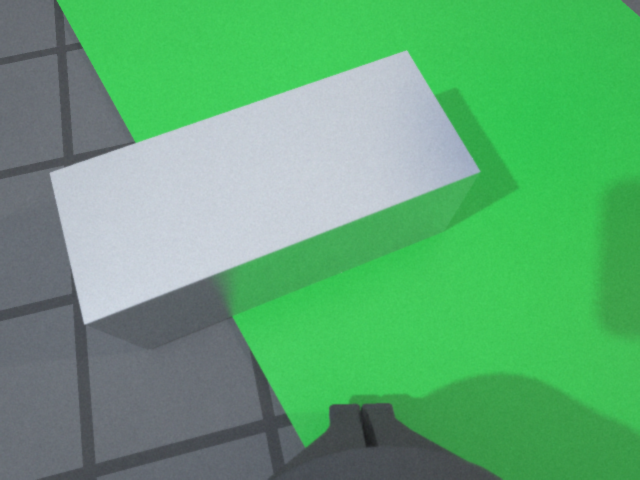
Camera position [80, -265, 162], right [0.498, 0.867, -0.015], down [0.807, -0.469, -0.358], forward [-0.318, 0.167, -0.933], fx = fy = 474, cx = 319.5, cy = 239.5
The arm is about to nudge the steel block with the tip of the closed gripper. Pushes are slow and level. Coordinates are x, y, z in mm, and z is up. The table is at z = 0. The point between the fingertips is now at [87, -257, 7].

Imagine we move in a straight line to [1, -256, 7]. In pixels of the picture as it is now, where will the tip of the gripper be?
[239, 204]

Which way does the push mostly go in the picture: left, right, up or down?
up

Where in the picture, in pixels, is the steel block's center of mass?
[272, 206]

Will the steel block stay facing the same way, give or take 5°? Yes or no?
No

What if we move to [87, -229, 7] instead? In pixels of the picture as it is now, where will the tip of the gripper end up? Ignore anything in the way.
[438, 380]
